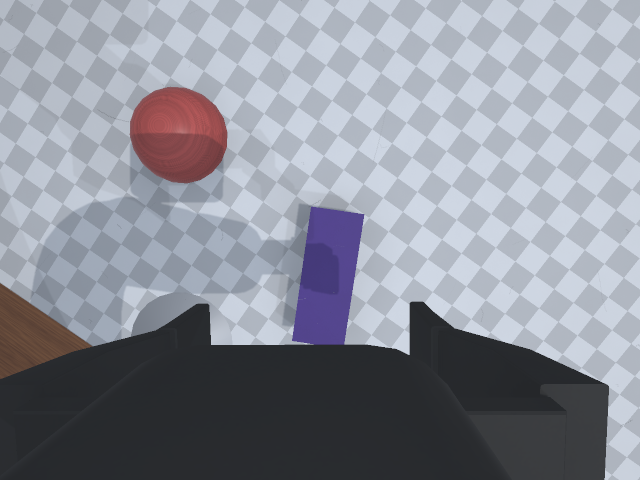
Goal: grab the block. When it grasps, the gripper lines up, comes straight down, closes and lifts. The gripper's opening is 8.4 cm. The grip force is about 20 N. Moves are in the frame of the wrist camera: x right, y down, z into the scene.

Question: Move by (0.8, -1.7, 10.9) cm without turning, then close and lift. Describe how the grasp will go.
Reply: It's held firmly, and lifts cleanly.

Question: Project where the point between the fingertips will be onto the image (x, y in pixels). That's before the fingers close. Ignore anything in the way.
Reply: (324, 270)

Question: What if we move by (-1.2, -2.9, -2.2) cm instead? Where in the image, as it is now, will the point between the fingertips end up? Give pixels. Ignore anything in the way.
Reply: (272, 266)

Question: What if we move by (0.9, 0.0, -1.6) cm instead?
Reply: (330, 343)

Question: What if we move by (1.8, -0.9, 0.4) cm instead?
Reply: (350, 308)

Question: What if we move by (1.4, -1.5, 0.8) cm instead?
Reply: (341, 294)
